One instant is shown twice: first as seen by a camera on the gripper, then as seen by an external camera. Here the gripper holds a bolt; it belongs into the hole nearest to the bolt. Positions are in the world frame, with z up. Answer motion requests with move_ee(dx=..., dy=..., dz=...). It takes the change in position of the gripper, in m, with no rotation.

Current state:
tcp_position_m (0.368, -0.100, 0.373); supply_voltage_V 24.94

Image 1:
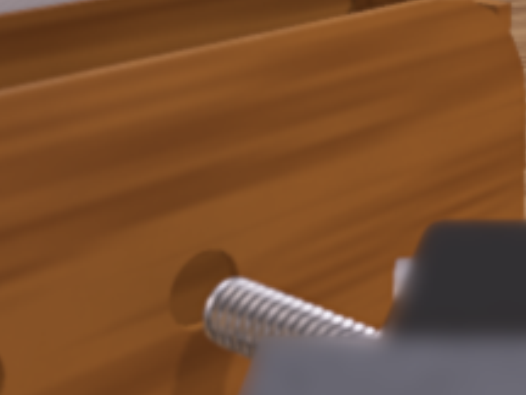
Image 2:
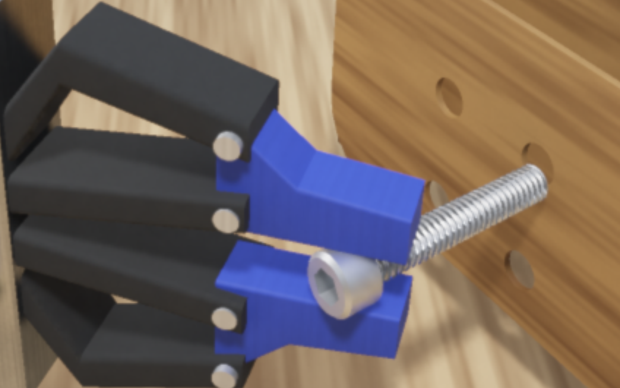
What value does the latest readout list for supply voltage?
24.94 V

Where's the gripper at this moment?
(0.368, -0.100, 0.373)

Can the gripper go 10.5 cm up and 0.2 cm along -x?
move_ee(dx=-0.002, dy=0.000, dz=0.105)
